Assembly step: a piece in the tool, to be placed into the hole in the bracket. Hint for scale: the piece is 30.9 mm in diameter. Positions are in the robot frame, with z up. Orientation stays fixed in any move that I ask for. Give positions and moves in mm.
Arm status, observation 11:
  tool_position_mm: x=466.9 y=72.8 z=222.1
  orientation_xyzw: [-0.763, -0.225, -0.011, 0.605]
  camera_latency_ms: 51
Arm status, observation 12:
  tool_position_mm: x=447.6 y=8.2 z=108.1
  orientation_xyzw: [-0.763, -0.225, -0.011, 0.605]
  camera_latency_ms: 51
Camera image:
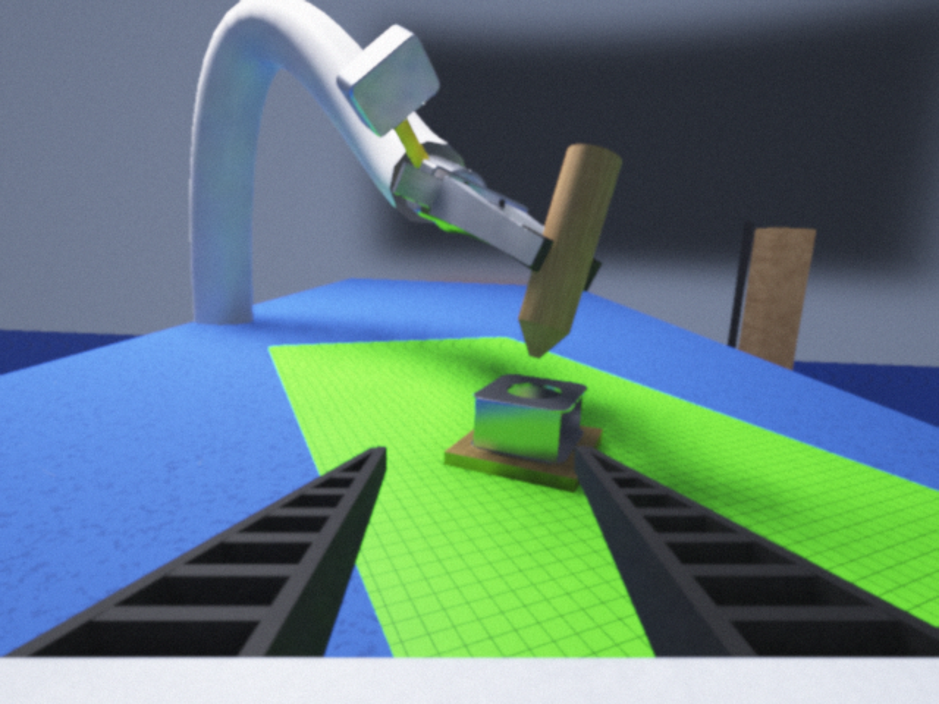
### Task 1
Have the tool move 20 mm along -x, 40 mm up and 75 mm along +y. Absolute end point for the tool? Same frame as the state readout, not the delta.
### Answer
x=427.6 y=83.2 z=148.1
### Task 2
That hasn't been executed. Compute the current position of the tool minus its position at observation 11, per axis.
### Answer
x=-19.3 y=-64.6 z=-114.0
